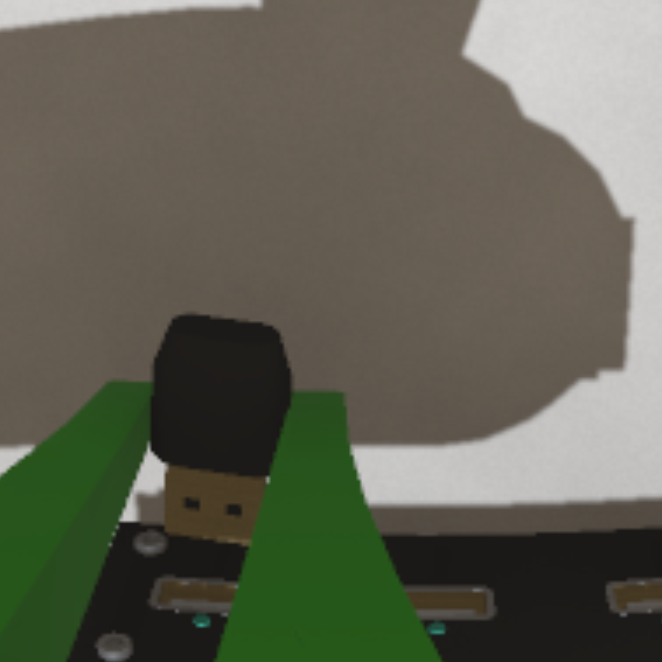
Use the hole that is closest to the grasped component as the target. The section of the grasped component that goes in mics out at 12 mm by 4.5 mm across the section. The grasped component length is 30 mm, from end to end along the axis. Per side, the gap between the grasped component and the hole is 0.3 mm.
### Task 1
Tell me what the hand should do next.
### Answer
Tilt the grasped component's rear end 5 degrees to the left and 5 degrees away from the viewer, pivoting on its tip. Move the grasped component 1.4 mm to the left and 1.1 mm toward the viewer. Then slide it straight in.
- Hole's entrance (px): (208, 596)
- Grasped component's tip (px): (213, 530)
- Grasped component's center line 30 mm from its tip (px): (224, 333)
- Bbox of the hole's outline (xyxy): [155, 580, 259, 611]
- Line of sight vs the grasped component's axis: 50 degrees
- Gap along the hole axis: 10.2 mm
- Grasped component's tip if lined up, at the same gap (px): (203, 535)
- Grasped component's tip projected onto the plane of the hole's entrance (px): (218, 590)
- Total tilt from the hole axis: 7 degrees
